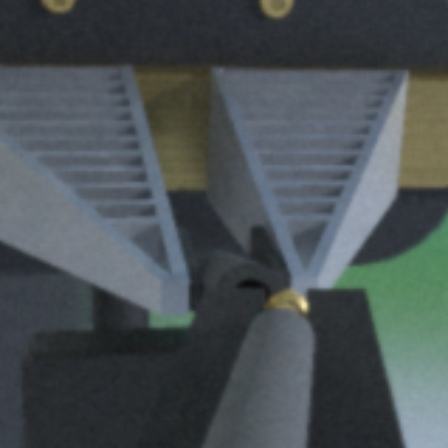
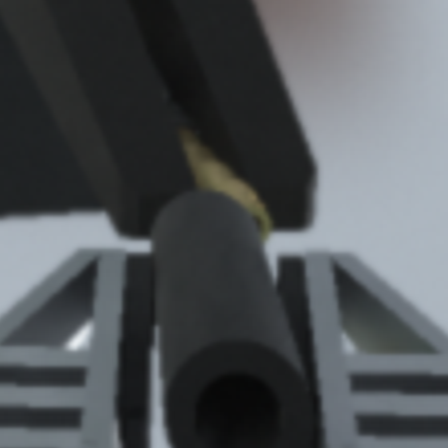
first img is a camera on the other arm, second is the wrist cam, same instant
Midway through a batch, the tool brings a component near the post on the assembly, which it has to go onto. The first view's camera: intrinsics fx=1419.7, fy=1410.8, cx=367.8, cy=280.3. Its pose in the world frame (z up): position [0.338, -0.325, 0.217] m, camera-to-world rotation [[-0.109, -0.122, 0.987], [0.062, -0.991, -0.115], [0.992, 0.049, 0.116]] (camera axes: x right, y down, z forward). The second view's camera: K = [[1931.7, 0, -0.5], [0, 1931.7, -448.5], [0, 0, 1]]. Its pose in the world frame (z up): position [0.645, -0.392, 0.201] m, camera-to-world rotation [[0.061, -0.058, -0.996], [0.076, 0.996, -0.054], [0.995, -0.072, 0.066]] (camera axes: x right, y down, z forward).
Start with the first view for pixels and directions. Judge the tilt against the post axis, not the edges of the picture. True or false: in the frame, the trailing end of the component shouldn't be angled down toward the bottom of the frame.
True
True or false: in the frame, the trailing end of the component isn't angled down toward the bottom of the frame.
False
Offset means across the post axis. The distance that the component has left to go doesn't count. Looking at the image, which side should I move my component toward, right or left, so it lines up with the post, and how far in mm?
Right, 4 mm
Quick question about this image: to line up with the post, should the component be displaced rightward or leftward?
It should be displaced rightward.
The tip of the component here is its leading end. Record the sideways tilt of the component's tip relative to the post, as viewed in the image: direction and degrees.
Right, 12°
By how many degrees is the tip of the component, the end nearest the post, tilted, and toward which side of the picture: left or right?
12° to the right
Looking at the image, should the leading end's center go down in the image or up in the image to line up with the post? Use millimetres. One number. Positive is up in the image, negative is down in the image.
0
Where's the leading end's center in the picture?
(251, 300)
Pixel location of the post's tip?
(288, 305)
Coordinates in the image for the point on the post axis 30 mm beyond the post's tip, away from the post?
(295, 275)
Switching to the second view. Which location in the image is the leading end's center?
(205, 245)
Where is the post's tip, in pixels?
(249, 228)
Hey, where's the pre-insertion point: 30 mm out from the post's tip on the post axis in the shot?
(380, 363)
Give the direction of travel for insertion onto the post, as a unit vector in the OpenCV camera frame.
[-0.14, 0.06, 0.99]
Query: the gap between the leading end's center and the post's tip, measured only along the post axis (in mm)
3
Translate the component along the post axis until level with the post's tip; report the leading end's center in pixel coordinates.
(195, 233)
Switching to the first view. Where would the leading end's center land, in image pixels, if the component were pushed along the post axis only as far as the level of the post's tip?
(249, 304)
